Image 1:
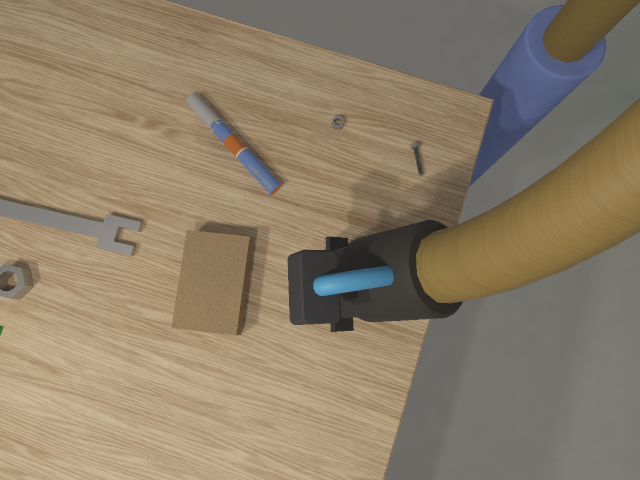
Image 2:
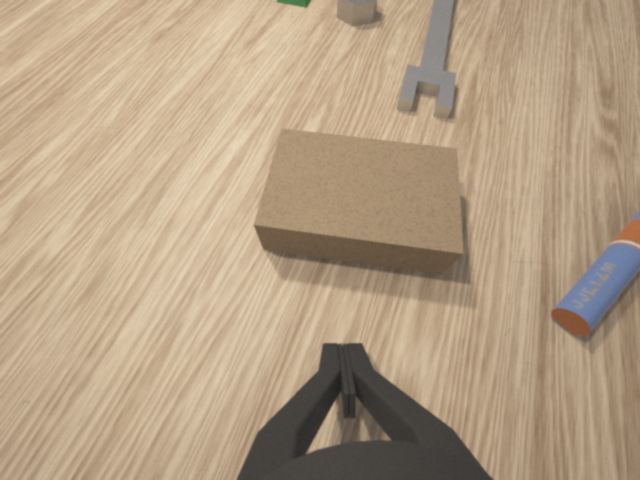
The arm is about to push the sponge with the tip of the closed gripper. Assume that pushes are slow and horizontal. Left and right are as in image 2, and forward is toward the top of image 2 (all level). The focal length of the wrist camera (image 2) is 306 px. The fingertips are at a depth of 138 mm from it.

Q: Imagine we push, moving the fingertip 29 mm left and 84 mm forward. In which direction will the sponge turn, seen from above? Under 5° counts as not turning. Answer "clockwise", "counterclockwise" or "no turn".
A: clockwise
